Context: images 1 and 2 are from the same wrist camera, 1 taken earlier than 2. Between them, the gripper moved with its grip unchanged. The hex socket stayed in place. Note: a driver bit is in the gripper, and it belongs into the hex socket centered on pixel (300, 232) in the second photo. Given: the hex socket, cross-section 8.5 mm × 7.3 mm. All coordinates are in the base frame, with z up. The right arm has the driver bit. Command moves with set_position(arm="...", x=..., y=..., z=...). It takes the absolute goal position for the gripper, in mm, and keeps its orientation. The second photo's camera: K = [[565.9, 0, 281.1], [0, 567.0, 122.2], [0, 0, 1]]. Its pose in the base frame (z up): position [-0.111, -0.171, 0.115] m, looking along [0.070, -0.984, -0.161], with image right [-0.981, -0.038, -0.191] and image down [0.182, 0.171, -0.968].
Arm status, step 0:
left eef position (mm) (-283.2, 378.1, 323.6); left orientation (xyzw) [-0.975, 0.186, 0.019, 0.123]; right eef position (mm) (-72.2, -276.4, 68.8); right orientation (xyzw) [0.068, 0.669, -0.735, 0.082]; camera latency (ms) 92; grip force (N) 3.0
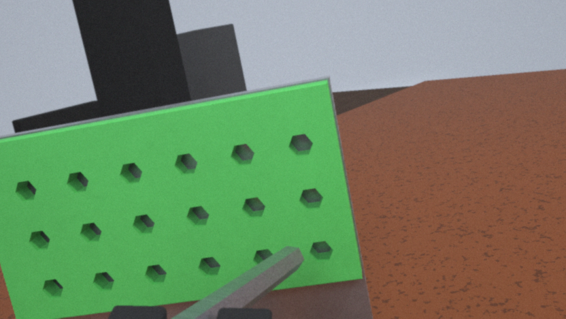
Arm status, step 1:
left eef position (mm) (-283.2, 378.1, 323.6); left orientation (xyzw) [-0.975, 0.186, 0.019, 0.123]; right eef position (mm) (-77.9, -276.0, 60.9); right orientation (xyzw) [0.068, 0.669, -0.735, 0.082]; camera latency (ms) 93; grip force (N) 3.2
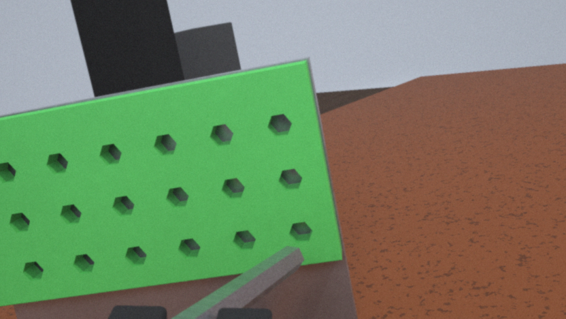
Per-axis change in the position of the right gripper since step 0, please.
(-5.7, 0.4, -7.9)
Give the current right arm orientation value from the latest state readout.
[0.068, 0.669, -0.735, 0.082]
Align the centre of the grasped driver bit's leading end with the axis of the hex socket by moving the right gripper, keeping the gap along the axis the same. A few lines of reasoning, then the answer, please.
Now at (-77.9, -276.0, 60.9)
Move by (0.2, 0.0, -2.8)
x: -77.9 + 0.2 = -77.7
y: -276.0 + 0.0 = -276.0
z: 60.9 - 2.8 = 58.1
Final answer: set_position(arm="right", x=-77.7, y=-276.0, z=58.1)
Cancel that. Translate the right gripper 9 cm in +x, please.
set_position(arm="right", x=12.1, y=-276.0, z=60.9)
